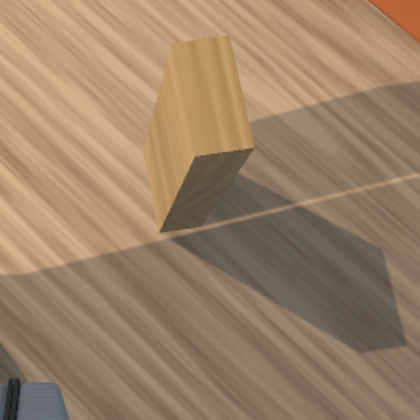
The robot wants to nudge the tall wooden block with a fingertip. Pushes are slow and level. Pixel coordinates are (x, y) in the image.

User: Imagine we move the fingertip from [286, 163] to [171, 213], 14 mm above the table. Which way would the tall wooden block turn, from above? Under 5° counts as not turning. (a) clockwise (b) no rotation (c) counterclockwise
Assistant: a
